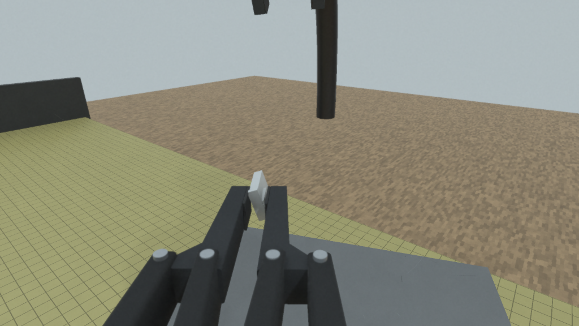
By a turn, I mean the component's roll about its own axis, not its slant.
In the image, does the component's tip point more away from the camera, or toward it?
away
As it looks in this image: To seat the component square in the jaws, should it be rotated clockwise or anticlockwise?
clockwise
